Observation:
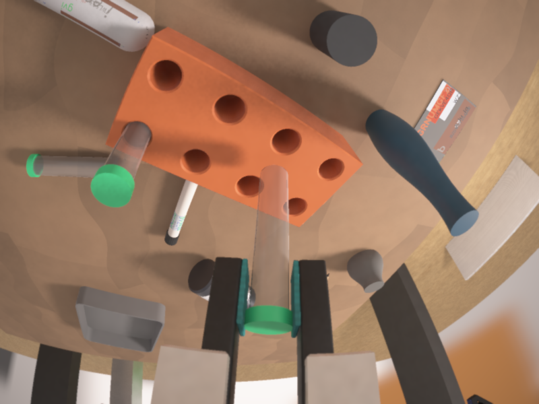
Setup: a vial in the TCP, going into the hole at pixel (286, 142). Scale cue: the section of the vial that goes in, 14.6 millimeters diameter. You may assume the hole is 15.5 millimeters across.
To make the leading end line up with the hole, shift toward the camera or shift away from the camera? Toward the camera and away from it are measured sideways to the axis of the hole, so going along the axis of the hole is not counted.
Toward
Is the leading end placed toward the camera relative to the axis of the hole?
No
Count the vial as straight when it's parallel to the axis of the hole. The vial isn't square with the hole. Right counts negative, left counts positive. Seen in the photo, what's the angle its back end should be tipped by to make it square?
-11°
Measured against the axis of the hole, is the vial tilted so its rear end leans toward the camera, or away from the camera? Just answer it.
Away
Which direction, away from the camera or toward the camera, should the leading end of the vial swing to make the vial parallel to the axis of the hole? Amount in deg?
2° away
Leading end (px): (274, 174)
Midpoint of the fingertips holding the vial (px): (270, 269)
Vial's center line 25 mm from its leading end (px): (272, 209)
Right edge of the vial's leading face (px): (286, 172)
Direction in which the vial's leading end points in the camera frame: [0.04, -0.73, 0.68]
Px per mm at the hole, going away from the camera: 1.6
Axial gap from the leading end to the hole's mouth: 11 mm
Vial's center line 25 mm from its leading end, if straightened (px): (282, 206)
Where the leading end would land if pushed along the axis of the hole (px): (271, 162)
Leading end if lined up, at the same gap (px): (290, 152)
